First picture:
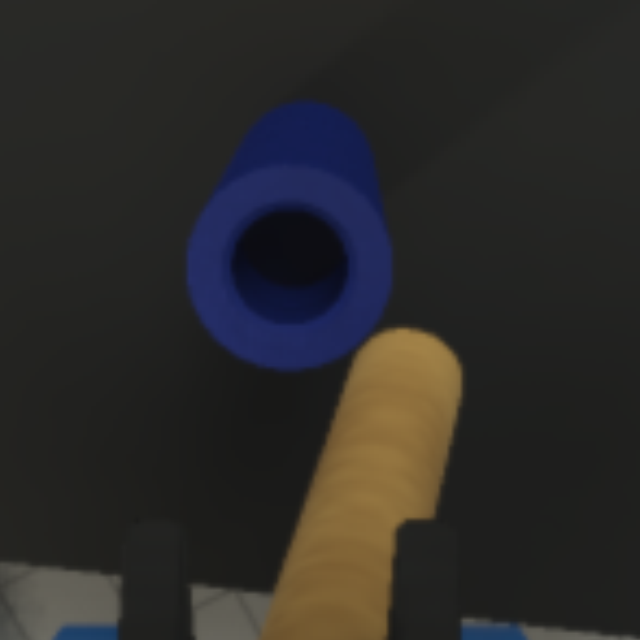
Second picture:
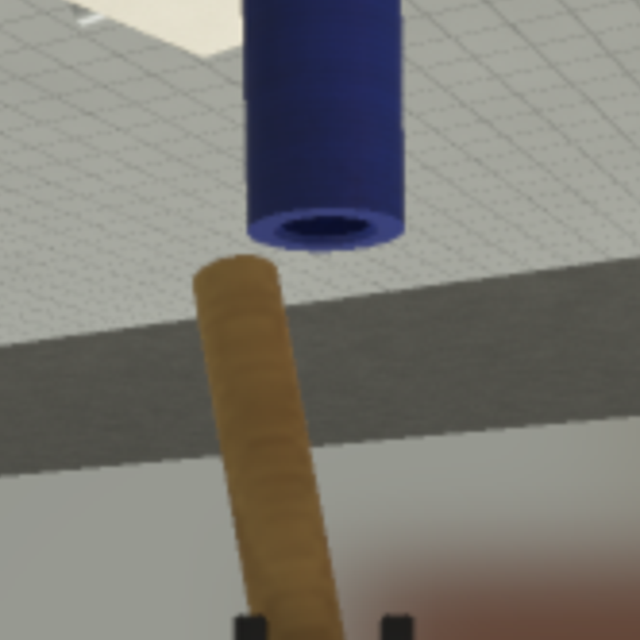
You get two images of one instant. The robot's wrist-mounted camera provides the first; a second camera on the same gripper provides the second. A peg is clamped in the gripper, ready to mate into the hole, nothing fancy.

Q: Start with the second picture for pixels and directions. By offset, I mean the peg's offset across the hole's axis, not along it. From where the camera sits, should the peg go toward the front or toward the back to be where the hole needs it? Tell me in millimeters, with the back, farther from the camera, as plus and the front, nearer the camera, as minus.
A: +5.3 mm
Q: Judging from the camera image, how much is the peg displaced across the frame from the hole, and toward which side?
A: 6.6 mm toward the left
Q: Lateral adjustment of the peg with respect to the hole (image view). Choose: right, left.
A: Right
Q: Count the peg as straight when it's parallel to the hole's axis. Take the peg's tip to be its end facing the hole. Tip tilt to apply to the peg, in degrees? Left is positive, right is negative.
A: -9°
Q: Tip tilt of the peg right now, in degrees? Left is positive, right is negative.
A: +9°
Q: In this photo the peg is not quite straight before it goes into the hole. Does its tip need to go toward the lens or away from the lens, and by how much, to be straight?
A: Toward the lens, 15°
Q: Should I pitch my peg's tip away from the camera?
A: No.
